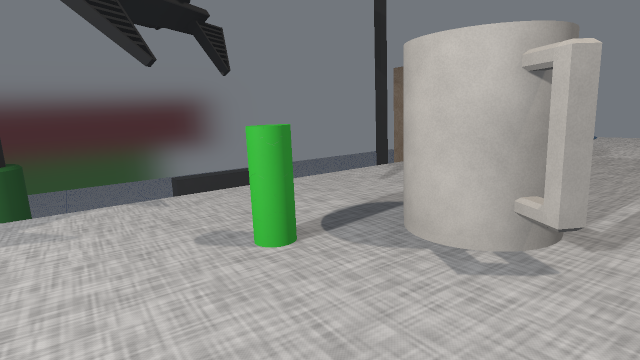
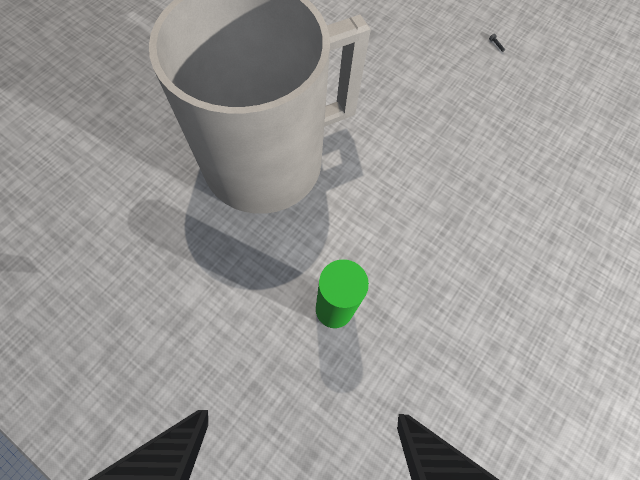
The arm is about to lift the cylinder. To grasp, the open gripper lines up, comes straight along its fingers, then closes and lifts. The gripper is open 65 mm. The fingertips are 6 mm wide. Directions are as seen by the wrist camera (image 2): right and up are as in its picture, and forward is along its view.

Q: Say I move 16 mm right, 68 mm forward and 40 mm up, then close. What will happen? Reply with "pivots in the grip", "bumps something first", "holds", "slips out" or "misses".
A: holds

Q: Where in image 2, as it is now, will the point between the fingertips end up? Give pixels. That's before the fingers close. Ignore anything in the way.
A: (341, 282)

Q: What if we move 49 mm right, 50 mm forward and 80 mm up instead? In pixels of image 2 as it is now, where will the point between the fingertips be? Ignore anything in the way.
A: (412, 199)

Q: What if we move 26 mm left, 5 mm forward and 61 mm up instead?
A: (229, 242)

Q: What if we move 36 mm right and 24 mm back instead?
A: (426, 457)
